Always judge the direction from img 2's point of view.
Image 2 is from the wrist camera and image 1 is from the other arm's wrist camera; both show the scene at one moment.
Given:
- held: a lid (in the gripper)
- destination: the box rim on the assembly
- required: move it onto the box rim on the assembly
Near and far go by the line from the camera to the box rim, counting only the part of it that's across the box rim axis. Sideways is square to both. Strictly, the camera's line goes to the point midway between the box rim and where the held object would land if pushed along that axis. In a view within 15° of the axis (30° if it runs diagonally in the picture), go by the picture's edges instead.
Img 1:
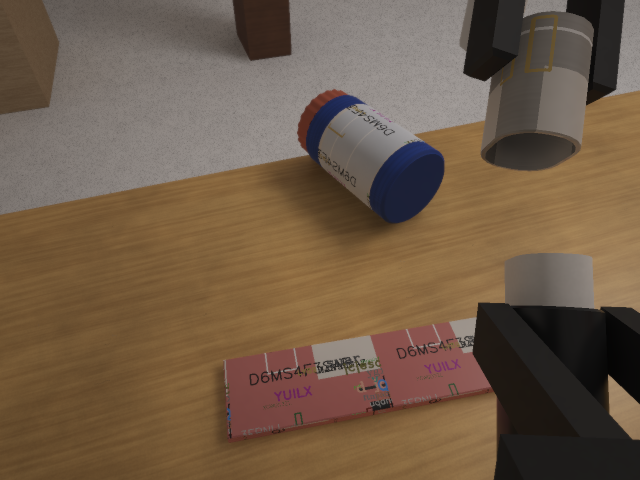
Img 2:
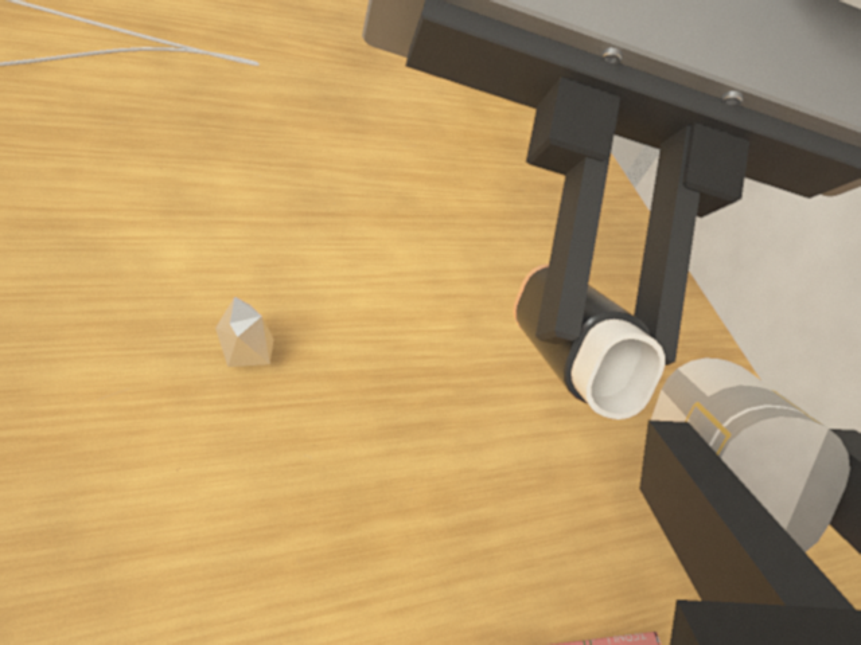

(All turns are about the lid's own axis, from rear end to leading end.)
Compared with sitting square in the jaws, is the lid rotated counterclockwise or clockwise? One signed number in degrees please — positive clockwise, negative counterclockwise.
11

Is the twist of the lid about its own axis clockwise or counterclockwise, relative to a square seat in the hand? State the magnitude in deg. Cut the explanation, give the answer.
11 degrees clockwise

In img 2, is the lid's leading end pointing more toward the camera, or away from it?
Away
